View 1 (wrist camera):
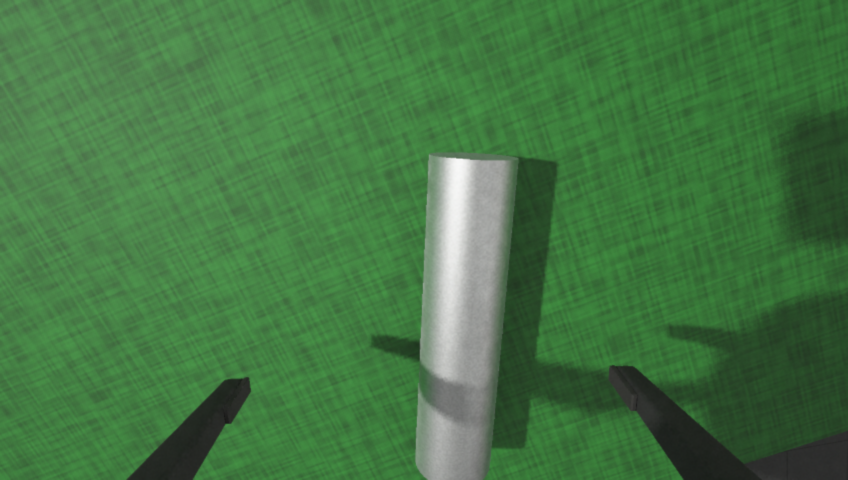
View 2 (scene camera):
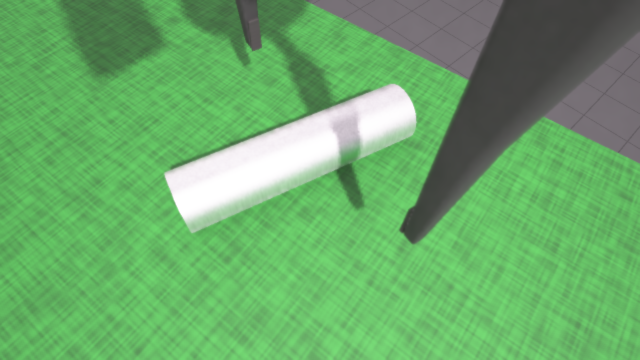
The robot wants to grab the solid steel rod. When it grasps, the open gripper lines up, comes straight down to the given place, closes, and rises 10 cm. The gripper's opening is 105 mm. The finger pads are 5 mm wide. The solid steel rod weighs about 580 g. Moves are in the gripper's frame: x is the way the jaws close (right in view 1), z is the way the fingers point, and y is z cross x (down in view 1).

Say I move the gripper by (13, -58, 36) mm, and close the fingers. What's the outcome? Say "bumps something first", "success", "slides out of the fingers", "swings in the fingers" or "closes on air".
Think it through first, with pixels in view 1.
Open fingertips: (304, 170) and (616, 160)
Their height above the table: 8 mm
Way in: clear.
The fingers overlap it by 21 mm from their tips.
Width at the pads: 28 mm
Once gripped, the pads press on it head-on.
Weight: about 580 g
Center of mass: (462, 321), 54 mm horizontally from the middle of where it's gripped
That's more twist than the pads can resist.
Answer: swings in the fingers

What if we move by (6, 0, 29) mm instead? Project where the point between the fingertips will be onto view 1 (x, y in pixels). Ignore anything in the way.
(445, 332)

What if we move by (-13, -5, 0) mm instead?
(385, 363)

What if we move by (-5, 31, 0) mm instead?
(415, 466)

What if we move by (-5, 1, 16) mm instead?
(412, 353)
